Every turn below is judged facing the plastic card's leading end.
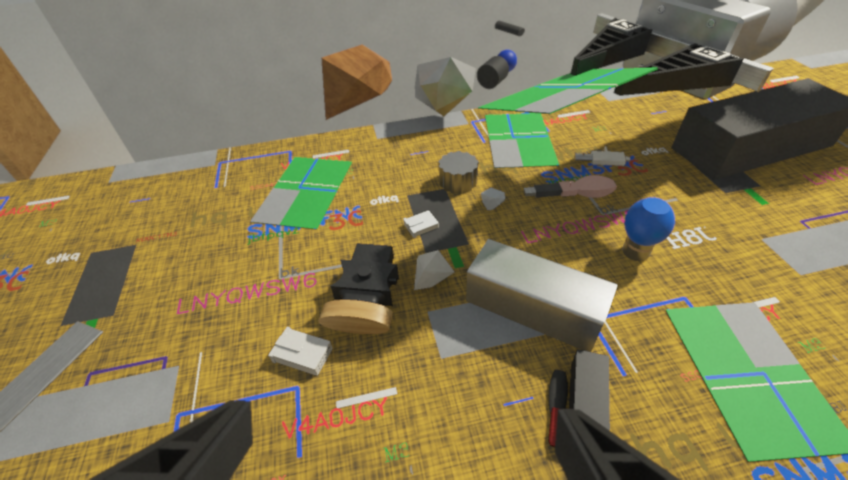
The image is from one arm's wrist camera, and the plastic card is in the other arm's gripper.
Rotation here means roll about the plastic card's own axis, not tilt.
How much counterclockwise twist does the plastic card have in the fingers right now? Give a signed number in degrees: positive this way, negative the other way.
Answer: 20
